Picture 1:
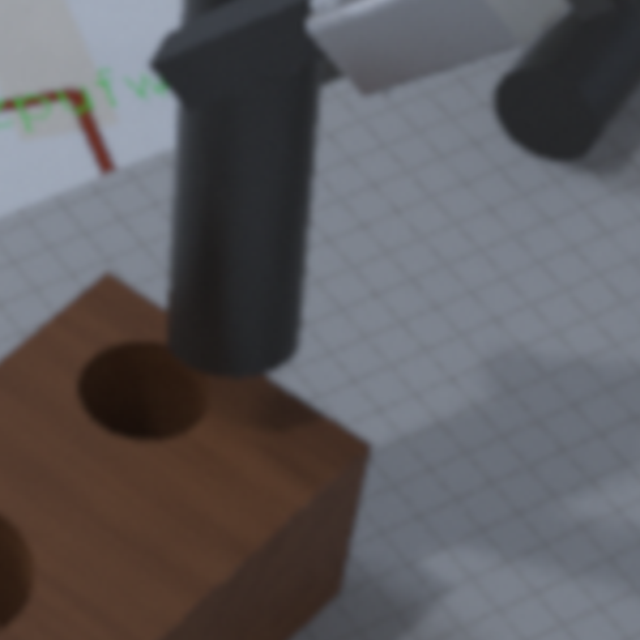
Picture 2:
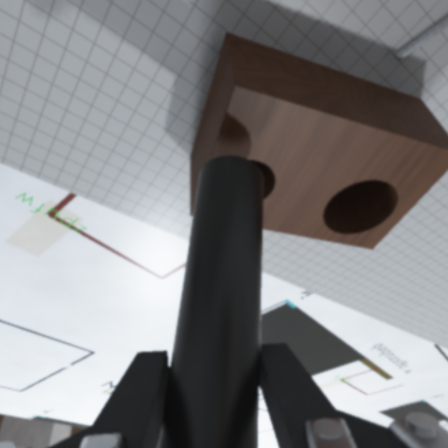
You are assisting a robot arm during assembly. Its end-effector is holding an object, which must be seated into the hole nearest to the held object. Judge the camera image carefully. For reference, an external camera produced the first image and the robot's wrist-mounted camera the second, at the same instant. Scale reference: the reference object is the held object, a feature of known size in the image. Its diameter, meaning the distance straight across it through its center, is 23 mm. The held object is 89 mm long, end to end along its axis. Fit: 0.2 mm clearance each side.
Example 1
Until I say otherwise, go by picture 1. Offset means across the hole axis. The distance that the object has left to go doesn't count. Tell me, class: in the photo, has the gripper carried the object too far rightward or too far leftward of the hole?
It has carried it too far rightward.
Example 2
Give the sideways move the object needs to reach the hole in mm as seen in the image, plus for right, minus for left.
-13.7 mm
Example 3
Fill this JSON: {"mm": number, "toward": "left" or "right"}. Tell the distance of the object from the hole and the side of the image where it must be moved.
{"mm": 13.7, "toward": "left"}
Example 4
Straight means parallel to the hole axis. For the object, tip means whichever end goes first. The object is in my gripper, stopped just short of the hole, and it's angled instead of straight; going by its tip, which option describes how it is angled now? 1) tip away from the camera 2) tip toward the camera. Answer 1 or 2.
2
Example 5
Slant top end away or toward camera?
toward
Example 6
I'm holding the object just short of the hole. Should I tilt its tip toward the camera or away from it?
Away from the camera.
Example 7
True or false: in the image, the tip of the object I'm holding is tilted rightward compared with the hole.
True
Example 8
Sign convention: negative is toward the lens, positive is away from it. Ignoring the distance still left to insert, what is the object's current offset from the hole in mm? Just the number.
3.8
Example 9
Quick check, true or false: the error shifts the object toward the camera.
False
